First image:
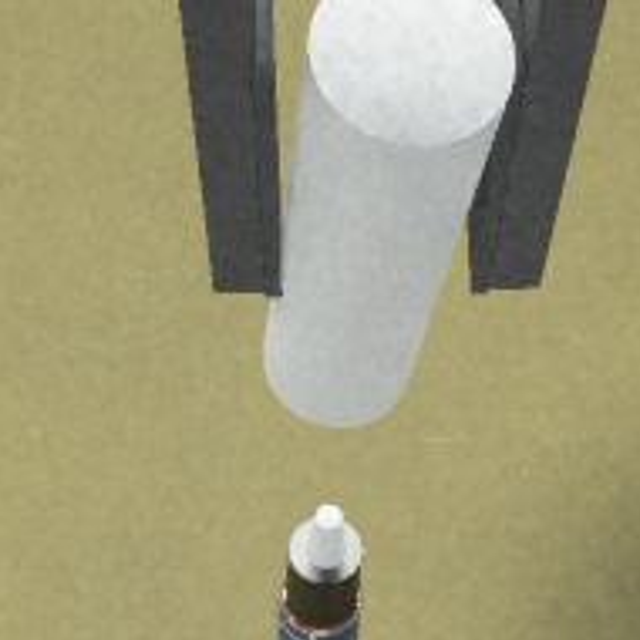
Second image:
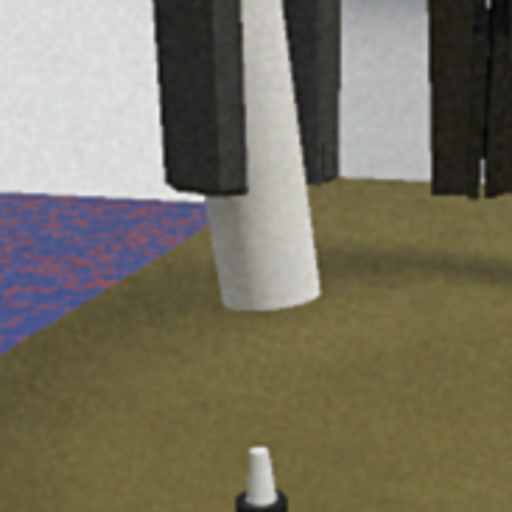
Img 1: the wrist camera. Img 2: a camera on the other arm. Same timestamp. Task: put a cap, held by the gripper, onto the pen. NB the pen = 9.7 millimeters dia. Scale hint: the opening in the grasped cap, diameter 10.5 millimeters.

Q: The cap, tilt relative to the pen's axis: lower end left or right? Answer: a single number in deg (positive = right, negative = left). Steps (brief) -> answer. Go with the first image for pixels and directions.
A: Lower end at (336, 360)
30 mm back along its center line: (382, 173)
If it were straight, that would be at (355, 144)
The difference has a component of 29.9 px right
At about 12.76 px/mm, that's 29.9 / 12.76 = 2.3 mm
Its top leans asin(2.3 / 30) = 4° that way, so its lower end points left
Answer: -4
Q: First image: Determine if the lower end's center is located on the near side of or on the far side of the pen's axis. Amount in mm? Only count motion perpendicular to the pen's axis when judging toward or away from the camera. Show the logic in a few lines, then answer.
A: The first image: lower end at (336, 360), pen at (328, 516)
The second image: lower end at (272, 298), pen at (258, 450)
Let g be the gap along the axis, d the offset away from the first image's camera, and s the offset to the right in the first image
s ≈ -0.6 mm
In the first image it looks 15.0 mm out along the axis: 0.46 g + 0.89 d = 15.0
In the second image it looks 22.7 mm out along the axis: 0.93 g - 0.26 d - 0.27 s = 22.7
Solving: g = 25.3 mm, d = 3.8 mm
Answer: 3.8 mm to the far side
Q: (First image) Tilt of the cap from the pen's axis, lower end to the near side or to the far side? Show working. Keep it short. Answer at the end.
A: Lower end at (336, 360)
30 mm back along its center line: (382, 173)
If it were straight, that would be at (355, 144)
The difference has a component of 24.8 px to the near side
At about 10.72 px/mm, that's 24.8 / 10.72 = 2.3 mm
Its top leans asin(2.3 / 30) = 4° that way, so its lower end points to the far side
Answer: far side
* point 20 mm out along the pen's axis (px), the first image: (337, 424)
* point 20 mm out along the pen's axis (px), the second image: (252, 330)
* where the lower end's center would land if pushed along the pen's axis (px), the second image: (279, 455)
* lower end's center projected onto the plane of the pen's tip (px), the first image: (326, 485)
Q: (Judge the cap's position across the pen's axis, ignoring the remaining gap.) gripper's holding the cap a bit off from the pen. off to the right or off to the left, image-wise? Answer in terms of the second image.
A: to the right
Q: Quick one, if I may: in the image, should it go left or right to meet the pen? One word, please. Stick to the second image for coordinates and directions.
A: left
